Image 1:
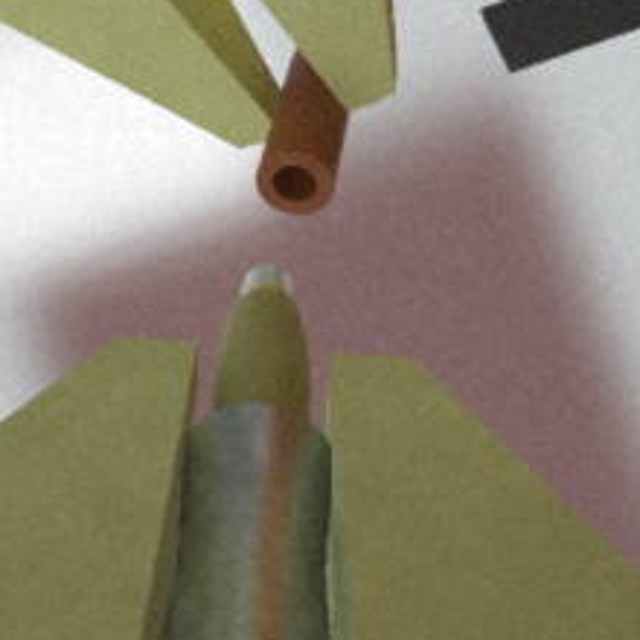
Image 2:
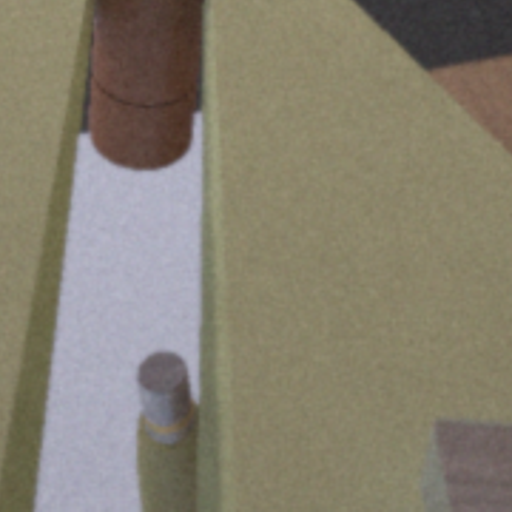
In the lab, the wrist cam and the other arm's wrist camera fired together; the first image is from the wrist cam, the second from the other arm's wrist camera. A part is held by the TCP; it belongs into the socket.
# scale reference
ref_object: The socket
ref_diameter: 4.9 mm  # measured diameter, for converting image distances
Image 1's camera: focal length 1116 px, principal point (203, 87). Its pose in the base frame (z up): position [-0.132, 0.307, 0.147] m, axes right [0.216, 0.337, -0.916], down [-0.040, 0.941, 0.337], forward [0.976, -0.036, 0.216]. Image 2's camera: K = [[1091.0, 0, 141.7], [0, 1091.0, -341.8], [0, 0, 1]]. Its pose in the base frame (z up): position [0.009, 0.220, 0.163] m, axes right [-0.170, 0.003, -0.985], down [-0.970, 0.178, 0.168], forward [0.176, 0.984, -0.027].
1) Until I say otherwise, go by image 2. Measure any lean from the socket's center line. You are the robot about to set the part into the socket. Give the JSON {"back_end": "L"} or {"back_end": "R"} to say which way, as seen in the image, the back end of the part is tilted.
{"back_end": "R"}

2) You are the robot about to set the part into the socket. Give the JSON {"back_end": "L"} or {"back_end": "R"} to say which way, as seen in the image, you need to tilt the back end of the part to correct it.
{"back_end": "L"}

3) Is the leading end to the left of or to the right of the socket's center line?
Right

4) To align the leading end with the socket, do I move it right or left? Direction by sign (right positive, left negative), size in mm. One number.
-3.1

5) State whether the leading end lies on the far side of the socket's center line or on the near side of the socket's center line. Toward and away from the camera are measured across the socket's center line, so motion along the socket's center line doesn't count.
Near side

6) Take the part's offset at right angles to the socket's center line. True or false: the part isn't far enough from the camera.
True

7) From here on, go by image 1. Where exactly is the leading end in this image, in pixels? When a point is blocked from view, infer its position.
(268, 284)

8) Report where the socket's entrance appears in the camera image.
(294, 183)

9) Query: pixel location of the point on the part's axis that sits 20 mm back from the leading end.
(259, 432)

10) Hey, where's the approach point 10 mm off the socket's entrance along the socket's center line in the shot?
(279, 244)

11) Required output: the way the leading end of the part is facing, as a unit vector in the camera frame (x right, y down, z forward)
[0.09, -0.38, 0.92]

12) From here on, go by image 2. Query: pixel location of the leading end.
(161, 371)

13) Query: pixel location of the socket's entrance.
(141, 132)

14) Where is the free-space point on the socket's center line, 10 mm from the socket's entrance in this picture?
(134, 229)

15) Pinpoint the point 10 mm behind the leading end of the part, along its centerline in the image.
(178, 468)

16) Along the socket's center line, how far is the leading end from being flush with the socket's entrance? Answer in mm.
21.1 mm

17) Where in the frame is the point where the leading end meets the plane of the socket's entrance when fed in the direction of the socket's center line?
(177, 168)

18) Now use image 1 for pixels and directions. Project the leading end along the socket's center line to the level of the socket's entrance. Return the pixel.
(302, 148)
